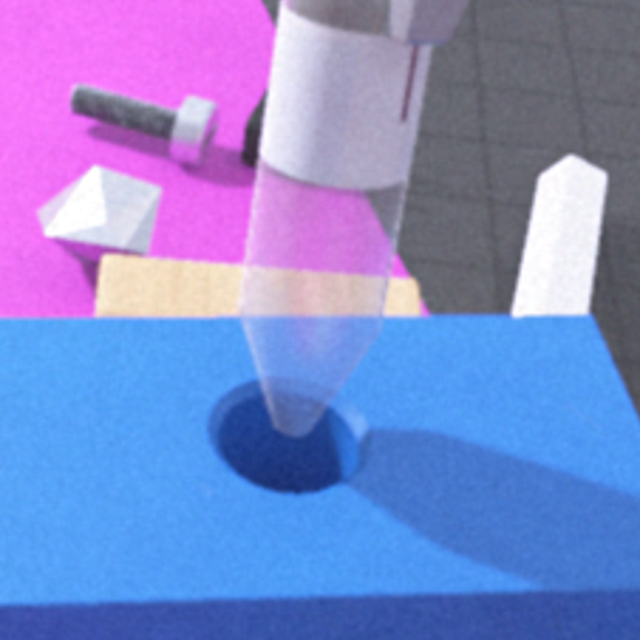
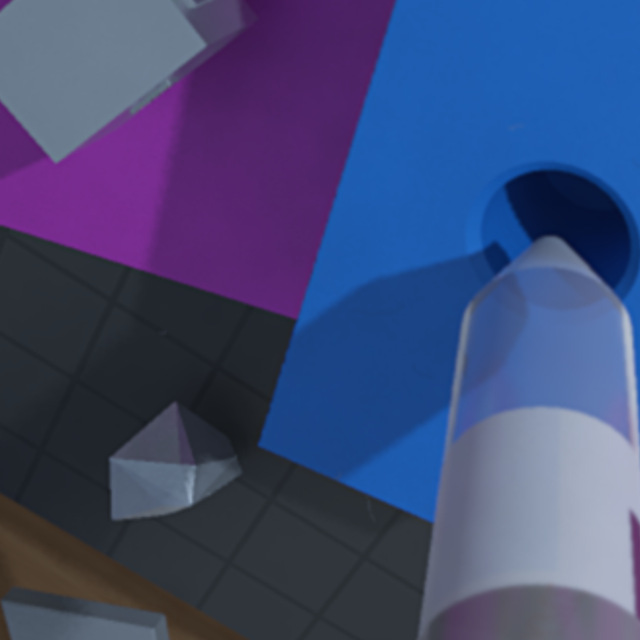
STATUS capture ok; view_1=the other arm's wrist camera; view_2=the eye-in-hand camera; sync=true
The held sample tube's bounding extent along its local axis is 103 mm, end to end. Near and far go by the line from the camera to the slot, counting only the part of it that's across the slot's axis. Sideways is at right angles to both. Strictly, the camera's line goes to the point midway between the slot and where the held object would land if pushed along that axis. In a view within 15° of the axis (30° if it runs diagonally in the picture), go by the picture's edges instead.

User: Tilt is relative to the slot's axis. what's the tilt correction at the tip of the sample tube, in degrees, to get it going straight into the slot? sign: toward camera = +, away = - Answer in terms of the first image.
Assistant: -13.7°
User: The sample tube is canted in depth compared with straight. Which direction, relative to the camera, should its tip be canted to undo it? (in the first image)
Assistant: Away from the camera
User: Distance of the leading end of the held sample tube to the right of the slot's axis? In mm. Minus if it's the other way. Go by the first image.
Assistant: +0.3
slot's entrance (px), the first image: (289, 433)
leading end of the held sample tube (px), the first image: (291, 426)
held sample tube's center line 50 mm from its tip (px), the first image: (333, 168)
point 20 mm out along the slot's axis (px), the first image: (302, 350)
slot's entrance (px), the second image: (552, 246)
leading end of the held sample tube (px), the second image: (549, 252)
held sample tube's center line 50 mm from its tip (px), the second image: (542, 472)
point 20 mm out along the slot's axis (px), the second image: (524, 302)
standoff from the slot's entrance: 1.8 mm
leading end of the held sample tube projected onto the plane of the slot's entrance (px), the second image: (551, 248)
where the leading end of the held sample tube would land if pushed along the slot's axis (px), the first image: (290, 433)
